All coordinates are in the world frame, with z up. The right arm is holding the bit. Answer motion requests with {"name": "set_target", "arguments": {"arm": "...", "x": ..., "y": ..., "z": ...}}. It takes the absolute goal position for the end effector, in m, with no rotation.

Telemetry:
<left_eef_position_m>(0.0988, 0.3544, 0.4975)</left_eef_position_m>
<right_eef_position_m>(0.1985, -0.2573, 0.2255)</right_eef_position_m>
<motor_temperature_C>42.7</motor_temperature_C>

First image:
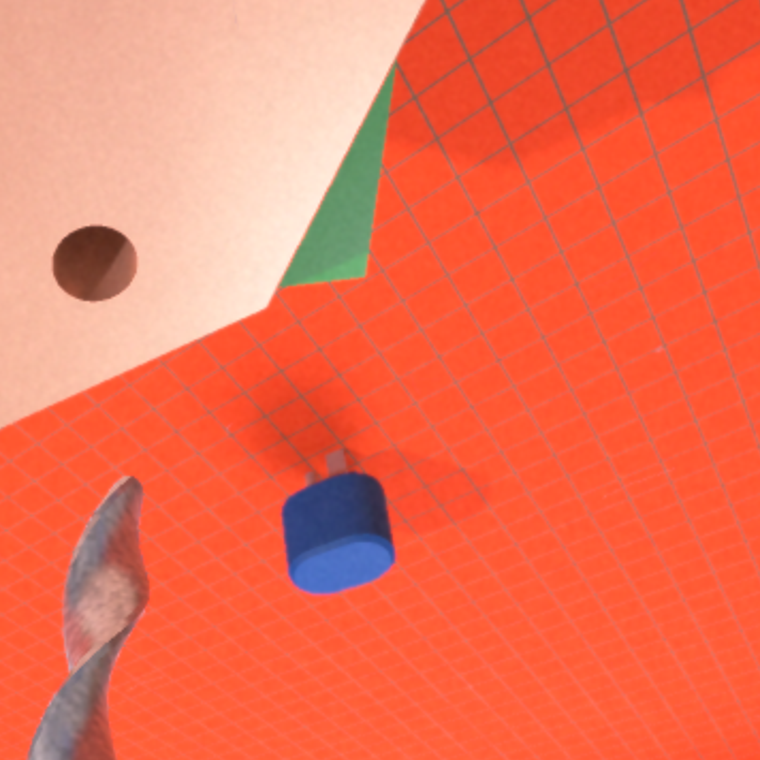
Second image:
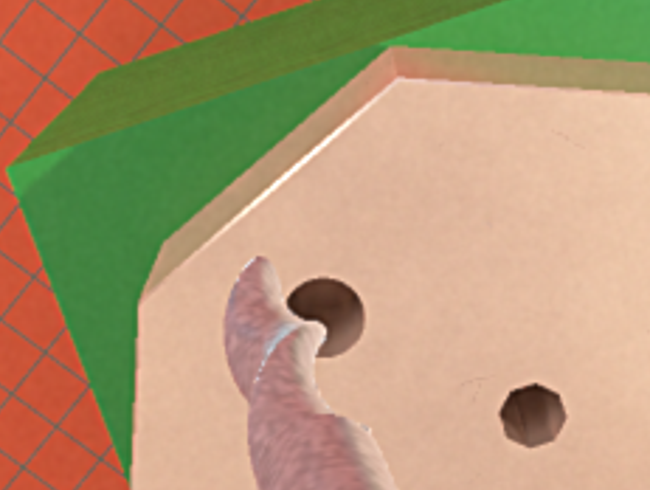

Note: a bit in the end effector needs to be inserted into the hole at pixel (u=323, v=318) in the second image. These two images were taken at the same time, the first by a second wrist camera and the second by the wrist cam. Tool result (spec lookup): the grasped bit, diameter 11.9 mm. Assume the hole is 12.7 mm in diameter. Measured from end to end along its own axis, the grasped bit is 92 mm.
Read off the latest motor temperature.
42.7 C
